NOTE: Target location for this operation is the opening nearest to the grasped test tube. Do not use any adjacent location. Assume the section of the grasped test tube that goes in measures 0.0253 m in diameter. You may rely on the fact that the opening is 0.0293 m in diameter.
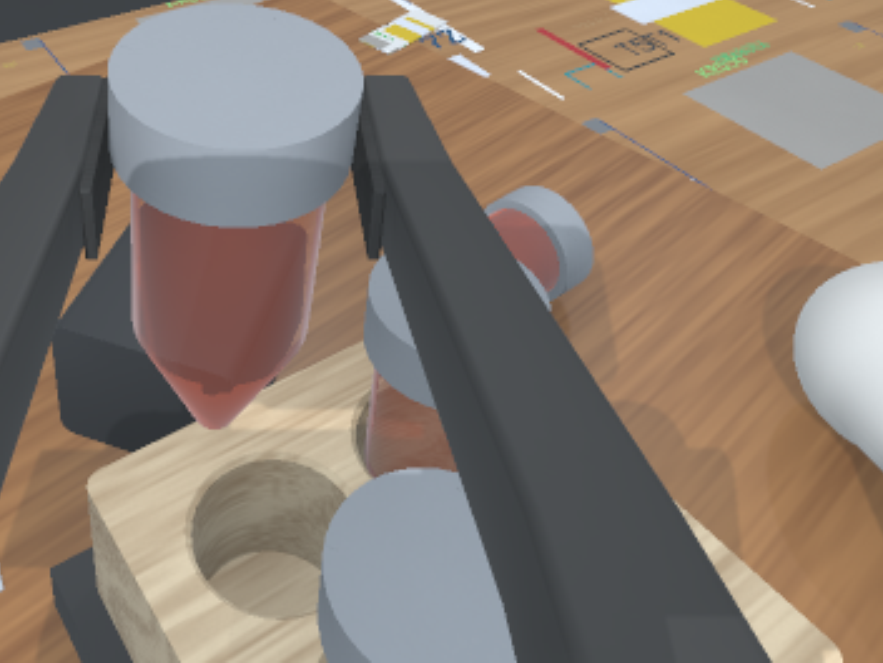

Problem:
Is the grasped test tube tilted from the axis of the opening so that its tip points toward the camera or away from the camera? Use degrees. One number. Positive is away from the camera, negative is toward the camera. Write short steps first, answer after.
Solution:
Tip at (214, 412)
50 mm back along its center line: (229, 165)
If it were straight, that would be at (214, 149)
The difference has a component of 14.9 px toward the camera
At about 4.57 px/mm, that's 14.9 / 4.57 = 3.3 mm
Its upper end leans asin(3.3 / 50) = 4° that way, so its tip points away from the camera
Answer: +4
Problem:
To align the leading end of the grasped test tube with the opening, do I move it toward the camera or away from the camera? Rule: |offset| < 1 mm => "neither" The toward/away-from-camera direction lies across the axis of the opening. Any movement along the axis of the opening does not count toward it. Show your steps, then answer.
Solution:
Tip at (214, 412), opening at (276, 528)
Gap along the axis ≈ 29.3 mm
Pushed straight in, it lands at (214, 529)
Its miss has a component of 2.9 px toward the camera
Scale that way ≈ 5.35 px/mm
Offset = 2.9 / 5.35 = 0.5 mm
Answer: neither
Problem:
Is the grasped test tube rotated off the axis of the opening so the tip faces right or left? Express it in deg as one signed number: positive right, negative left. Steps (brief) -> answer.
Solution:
Tip at (214, 412)
50 mm back along its center line: (229, 165)
If it were straight, that would be at (214, 149)
The difference has a component of 16.9 px right
At about 7.76 px/mm, that's 16.9 / 7.76 = 2.2 mm
Its upper end leans asin(2.2 / 50) = 3° that way, so its tip points left
Answer: -3
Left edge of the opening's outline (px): (191, 525)
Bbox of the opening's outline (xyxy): [191, 456, 361, 612]
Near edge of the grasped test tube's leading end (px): (213, 429)
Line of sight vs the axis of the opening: 34°
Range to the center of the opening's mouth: 18.5 cm
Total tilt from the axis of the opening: 4°
